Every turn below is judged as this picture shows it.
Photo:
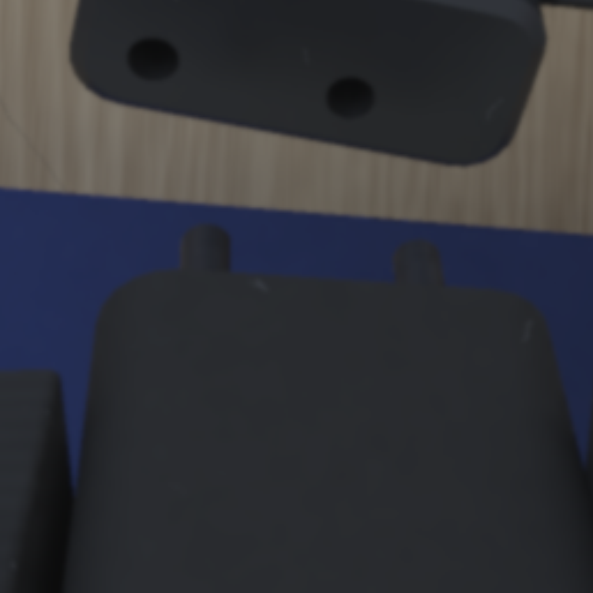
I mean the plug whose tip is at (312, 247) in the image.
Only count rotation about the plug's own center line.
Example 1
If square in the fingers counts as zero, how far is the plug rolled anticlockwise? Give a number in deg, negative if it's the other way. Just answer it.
-9
